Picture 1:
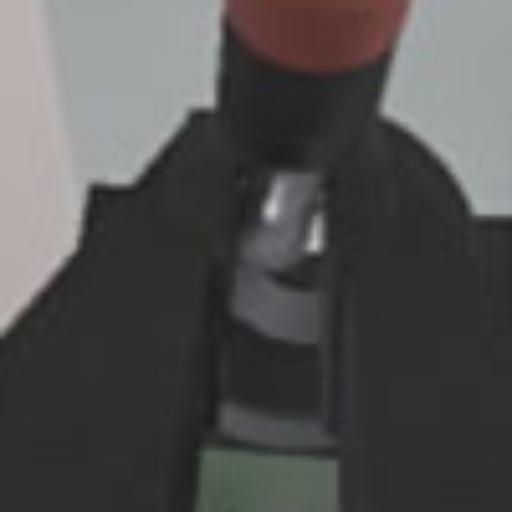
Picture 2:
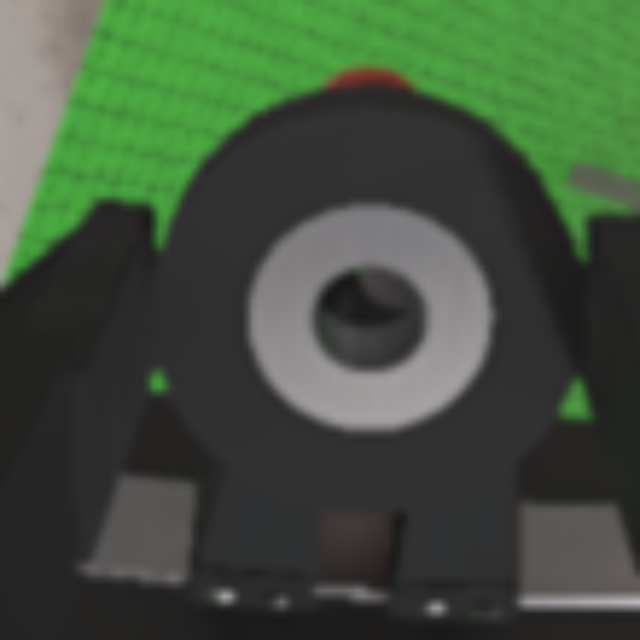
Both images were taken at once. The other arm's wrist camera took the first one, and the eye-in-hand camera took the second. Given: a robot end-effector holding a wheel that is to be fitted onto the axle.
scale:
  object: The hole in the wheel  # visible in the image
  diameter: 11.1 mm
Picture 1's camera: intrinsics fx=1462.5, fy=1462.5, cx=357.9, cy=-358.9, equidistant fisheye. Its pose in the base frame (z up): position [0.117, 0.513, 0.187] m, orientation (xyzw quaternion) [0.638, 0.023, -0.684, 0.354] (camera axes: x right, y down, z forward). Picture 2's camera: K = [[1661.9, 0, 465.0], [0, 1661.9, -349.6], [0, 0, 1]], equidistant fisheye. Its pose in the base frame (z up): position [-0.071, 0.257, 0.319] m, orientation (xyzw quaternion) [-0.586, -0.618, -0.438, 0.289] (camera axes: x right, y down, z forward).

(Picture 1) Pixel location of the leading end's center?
(303, 249)
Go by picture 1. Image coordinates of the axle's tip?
(273, 237)
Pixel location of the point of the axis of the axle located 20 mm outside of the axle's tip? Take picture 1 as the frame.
(261, 302)
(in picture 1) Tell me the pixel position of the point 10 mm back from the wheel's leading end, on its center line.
(299, 278)
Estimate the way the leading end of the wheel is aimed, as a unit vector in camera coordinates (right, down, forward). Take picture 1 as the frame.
[0.09, -0.71, -0.70]
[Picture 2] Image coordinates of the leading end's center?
(366, 278)
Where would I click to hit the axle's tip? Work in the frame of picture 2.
(401, 270)
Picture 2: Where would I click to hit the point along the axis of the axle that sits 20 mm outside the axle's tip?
(417, 343)
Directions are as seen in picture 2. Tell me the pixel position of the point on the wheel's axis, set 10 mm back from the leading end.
(369, 308)
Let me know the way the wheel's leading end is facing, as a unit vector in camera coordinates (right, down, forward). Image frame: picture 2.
[-0.08, 0.07, 0.99]
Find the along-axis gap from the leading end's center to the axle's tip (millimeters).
1
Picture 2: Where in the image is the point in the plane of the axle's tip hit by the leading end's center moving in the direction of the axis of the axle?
(365, 273)
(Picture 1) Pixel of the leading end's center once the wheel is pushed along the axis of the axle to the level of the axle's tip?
(304, 244)
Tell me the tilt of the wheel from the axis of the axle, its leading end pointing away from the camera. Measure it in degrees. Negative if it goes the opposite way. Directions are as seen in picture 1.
-3
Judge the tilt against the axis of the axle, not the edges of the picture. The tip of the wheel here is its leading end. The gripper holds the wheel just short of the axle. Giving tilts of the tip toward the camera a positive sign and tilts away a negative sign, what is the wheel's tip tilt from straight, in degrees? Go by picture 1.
+3°
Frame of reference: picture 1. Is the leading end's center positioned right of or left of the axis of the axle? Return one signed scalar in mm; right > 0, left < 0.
4
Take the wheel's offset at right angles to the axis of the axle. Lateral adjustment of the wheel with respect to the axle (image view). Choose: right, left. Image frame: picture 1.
Left
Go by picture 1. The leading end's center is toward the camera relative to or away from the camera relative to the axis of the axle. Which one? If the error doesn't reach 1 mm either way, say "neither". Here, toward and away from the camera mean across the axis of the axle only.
neither
